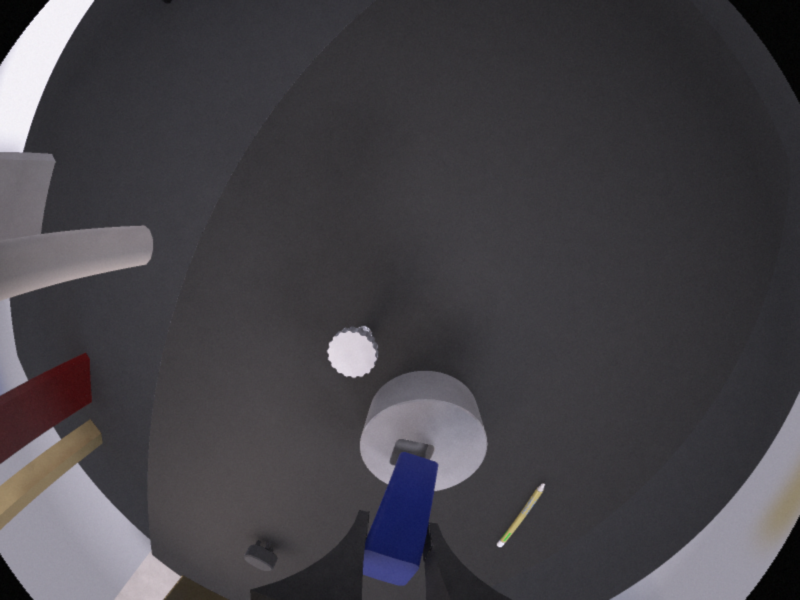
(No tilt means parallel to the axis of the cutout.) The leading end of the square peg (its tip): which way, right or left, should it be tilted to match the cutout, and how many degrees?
Left, 8°
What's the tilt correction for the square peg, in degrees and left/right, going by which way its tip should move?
8° left
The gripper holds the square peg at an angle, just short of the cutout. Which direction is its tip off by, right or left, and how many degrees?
Right, 8 degrees
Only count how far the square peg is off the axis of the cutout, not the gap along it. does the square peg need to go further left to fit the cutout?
yes
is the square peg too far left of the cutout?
no
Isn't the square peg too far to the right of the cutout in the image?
Yes
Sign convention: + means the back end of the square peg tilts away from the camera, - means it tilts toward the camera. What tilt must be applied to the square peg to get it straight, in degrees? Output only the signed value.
+6
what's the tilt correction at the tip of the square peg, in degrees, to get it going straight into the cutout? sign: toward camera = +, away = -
+6°
